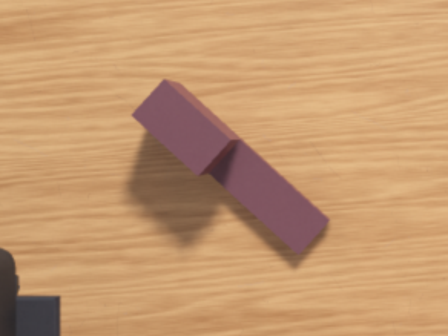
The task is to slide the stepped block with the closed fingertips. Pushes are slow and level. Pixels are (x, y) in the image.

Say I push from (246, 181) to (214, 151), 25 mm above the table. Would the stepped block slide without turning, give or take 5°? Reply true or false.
true
